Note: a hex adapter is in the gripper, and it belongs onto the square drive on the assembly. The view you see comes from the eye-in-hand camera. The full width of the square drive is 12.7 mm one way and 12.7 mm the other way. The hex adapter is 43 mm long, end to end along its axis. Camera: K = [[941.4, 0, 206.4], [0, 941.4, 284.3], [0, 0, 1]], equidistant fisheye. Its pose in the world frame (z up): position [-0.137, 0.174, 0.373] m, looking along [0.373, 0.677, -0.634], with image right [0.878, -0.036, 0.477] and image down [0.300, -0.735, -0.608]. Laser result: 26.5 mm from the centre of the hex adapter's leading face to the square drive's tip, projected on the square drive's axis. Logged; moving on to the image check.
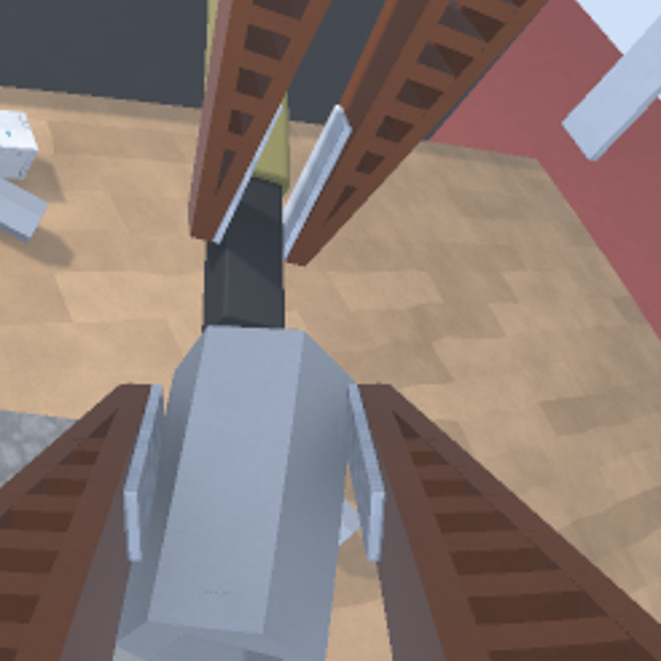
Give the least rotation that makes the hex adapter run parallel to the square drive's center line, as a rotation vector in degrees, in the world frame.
[0, -1, 8]
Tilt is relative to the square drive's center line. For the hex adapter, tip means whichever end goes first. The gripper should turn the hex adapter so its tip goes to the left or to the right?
So the tip goes to the left.
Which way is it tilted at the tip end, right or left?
right
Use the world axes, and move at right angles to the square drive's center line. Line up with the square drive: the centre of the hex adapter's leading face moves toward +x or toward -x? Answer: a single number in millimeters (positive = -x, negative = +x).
-13.4
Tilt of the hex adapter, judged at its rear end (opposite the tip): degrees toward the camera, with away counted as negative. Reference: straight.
4°
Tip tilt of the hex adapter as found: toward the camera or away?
As found, the tip is tilted 4° away from the camera.
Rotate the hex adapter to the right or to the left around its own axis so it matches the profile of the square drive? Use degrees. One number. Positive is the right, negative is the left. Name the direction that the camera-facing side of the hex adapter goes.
-1
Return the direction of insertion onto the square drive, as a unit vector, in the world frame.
[0.00, 0.99, 0.14]
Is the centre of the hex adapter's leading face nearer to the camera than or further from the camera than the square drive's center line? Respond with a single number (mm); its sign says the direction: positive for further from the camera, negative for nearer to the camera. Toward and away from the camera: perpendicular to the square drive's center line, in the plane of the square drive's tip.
-32.4
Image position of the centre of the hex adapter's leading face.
[263, 374]
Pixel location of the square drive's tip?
[242, 339]
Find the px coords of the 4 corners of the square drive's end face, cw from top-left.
[224, 315], [286, 330], [259, 361], [199, 348]
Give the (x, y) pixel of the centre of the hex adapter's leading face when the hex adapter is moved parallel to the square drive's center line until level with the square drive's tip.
[263, 233]
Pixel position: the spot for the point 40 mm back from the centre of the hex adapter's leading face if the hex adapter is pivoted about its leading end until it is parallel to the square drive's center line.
[261, 641]
